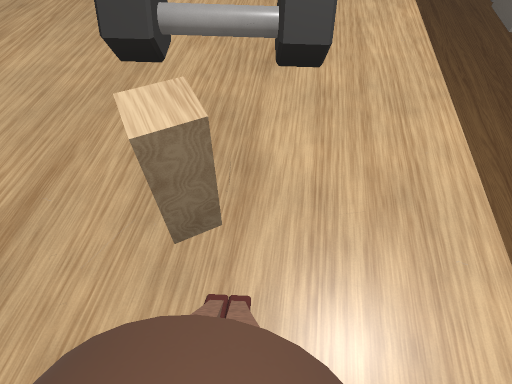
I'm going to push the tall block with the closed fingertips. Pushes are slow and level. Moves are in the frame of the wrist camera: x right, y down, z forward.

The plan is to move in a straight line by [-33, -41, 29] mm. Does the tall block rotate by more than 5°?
Yes.

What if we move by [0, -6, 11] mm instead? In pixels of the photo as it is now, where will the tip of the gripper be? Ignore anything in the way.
[230, 290]
